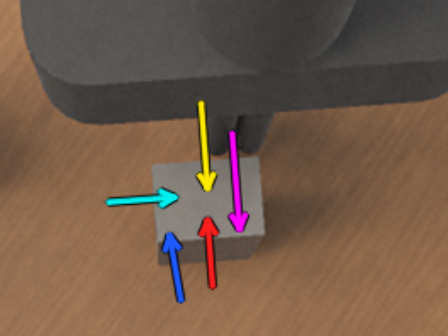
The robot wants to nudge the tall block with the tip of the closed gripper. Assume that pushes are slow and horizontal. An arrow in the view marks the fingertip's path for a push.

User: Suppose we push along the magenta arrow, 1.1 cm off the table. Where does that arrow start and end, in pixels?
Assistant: From (232, 133) to (239, 228)

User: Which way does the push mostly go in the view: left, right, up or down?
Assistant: down

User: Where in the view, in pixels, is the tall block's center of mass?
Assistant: (204, 215)

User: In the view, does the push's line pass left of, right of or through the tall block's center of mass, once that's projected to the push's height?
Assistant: Right of it

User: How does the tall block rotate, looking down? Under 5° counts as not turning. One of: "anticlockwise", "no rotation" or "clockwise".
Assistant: clockwise
